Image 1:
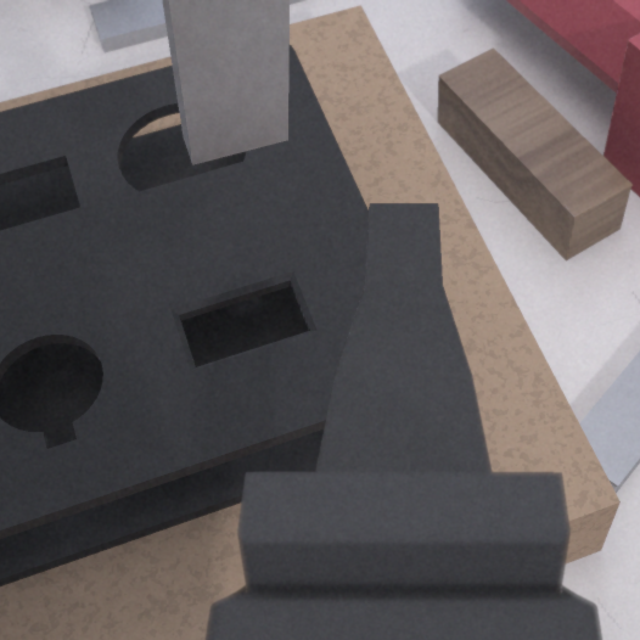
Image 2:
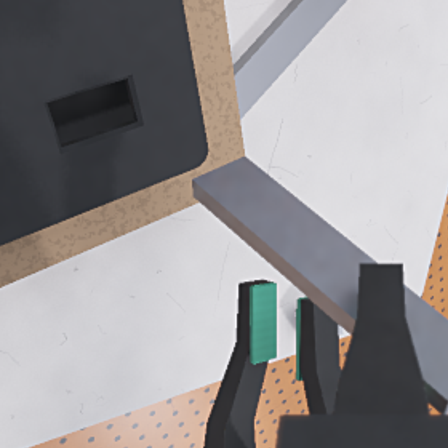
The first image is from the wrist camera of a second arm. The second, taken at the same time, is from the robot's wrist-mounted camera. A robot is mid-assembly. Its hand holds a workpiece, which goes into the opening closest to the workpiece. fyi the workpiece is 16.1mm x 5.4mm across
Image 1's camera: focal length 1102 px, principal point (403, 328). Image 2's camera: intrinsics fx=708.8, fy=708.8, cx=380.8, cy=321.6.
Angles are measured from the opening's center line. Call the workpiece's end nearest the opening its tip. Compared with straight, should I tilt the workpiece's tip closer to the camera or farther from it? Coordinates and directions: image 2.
Farther from the camera.

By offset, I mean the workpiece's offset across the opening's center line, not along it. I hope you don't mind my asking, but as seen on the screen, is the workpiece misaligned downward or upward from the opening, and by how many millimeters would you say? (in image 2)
Upward, 4.0 mm

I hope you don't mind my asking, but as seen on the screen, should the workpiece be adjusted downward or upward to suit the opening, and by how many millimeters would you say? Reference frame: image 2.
Downward, 4.0 mm

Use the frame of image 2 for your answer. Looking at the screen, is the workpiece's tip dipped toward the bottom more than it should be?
No

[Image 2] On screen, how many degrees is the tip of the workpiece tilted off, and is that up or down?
6°, up

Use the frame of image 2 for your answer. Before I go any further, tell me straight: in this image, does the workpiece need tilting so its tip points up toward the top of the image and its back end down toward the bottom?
No

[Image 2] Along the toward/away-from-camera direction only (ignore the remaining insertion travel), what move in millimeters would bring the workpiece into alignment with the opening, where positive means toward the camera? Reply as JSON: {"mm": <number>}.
{"mm": 4.3}
